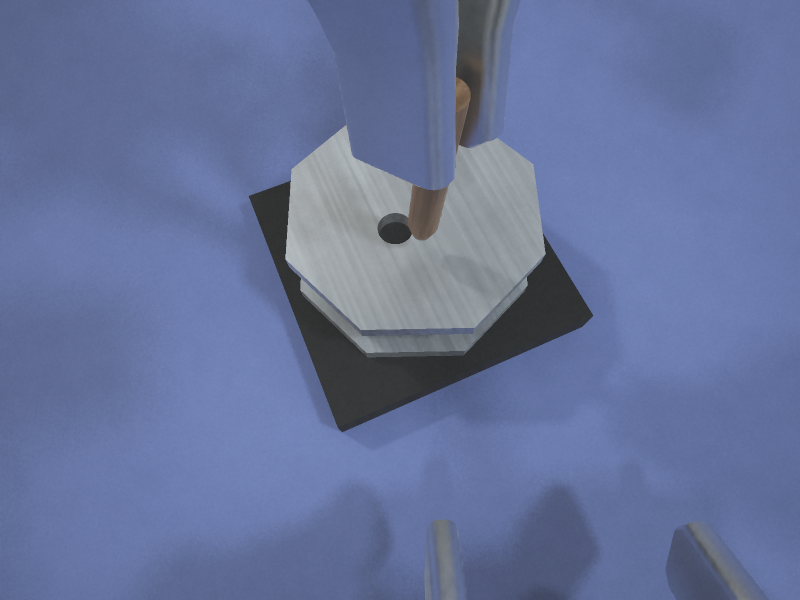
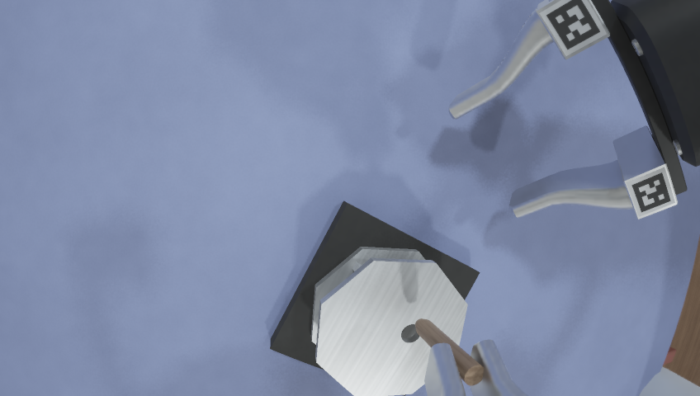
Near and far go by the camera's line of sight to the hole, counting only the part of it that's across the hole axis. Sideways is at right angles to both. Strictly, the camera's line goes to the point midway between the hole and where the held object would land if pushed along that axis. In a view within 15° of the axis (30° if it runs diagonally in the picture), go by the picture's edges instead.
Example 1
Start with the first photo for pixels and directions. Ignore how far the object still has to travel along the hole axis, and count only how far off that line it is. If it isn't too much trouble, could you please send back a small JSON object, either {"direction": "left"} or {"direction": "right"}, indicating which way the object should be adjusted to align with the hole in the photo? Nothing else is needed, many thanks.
{"direction": "left"}
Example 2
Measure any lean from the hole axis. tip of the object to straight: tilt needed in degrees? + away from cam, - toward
-2°
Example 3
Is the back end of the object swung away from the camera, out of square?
No
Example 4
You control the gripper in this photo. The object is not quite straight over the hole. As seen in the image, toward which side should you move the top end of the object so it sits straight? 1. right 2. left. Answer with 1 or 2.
2
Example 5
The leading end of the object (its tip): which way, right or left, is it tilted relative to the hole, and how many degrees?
Left, 3°
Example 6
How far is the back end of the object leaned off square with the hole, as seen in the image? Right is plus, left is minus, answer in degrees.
3°
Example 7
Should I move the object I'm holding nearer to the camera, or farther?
I should move it farther.
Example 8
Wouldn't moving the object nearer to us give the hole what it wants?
No
